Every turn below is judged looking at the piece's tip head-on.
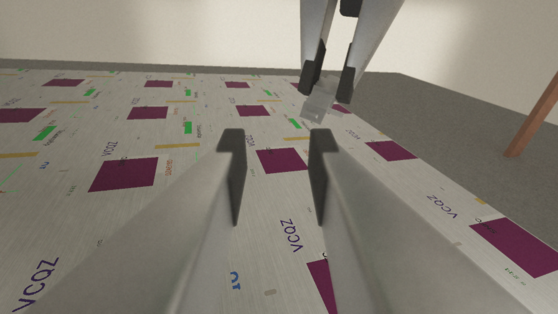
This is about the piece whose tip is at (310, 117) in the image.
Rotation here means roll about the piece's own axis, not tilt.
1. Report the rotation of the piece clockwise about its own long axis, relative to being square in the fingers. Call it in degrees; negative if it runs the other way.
10
